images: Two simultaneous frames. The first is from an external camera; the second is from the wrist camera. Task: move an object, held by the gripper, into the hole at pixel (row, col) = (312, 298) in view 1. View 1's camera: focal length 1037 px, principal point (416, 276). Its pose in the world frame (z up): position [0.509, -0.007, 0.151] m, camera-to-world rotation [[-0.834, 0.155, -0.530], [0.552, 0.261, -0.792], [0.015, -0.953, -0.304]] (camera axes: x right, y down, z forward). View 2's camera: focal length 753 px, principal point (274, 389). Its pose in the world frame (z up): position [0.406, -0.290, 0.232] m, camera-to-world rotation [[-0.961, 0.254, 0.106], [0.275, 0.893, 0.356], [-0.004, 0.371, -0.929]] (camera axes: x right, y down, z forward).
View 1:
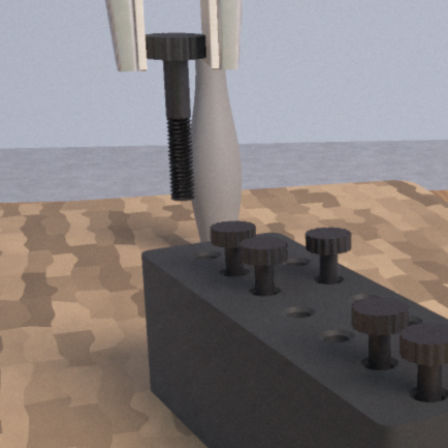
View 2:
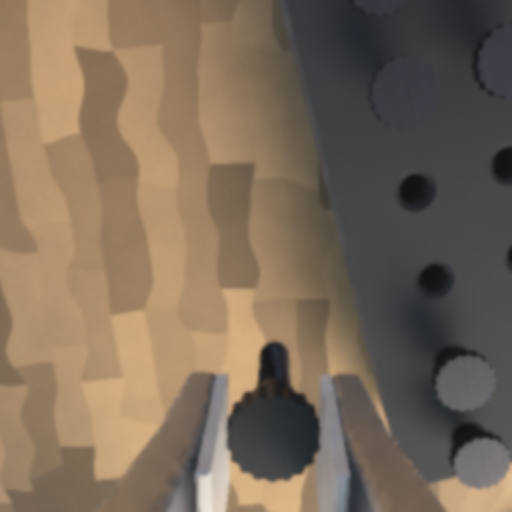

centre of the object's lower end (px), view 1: (183, 198)
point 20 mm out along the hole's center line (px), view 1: (297, 245)
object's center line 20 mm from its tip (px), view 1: (178, 116)
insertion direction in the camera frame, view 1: [-0.02, 0.95, 0.30]
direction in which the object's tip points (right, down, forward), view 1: [-0.02, 0.95, 0.30]
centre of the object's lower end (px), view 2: (274, 355)
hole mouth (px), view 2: (415, 190)
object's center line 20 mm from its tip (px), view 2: (273, 393)
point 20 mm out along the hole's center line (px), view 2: (431, 202)
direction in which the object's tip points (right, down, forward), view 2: [0.00, -0.37, 0.93]
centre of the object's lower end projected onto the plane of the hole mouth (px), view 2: (275, 300)
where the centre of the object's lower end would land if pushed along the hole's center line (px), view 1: (191, 357)

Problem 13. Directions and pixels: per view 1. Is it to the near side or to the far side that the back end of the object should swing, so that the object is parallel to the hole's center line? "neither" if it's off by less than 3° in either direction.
neither

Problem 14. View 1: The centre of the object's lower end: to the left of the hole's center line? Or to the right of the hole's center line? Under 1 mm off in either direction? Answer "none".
left

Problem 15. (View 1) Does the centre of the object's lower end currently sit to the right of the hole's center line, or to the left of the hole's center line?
left

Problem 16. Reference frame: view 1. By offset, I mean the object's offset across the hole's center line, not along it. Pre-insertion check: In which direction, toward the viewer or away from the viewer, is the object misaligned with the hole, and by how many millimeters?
Toward the viewer, 31 mm

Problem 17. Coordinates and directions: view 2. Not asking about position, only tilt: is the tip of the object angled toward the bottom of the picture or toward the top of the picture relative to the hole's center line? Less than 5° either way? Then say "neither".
neither
